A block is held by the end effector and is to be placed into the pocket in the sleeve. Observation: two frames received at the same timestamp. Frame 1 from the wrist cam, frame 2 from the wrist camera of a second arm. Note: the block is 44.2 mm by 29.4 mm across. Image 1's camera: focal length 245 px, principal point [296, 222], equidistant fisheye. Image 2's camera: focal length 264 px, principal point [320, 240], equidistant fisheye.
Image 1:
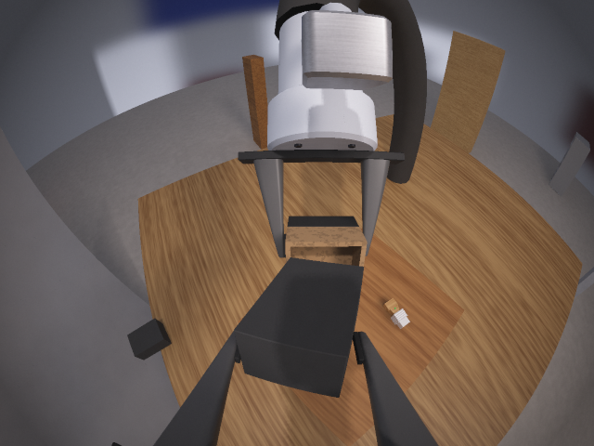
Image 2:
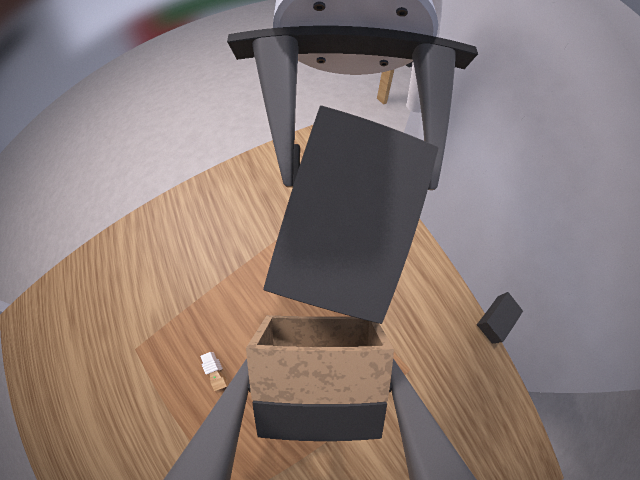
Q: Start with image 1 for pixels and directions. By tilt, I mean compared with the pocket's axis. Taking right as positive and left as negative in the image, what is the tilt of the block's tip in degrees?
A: 16°
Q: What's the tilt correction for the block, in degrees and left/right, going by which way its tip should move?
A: 16° left
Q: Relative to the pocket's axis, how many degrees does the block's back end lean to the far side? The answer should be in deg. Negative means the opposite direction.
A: -6
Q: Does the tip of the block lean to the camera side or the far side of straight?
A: It leans to the far side, by 6°.
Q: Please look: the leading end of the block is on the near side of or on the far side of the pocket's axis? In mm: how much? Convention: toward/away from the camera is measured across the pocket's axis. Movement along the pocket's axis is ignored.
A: Far side, 2 mm
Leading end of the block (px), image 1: [325, 282]
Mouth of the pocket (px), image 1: [325, 267]
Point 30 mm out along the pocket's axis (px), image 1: [329, 296]
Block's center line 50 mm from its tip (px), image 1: [300, 340]
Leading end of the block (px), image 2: [323, 296]
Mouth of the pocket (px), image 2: [320, 331]
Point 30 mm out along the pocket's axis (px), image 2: [320, 258]
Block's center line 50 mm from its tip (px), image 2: [361, 175]
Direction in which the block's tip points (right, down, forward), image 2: [-0.30, 0.95, 0.10]
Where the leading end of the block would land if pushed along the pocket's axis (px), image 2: [323, 329]
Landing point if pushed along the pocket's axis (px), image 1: [323, 269]
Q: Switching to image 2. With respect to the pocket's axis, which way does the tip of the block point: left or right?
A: Left
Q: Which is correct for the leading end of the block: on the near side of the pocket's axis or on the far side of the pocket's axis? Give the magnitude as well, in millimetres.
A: Far side, 2 mm
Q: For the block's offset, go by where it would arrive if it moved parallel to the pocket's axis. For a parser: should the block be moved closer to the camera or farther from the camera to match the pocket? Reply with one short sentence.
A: It should be moved closer to the camera.
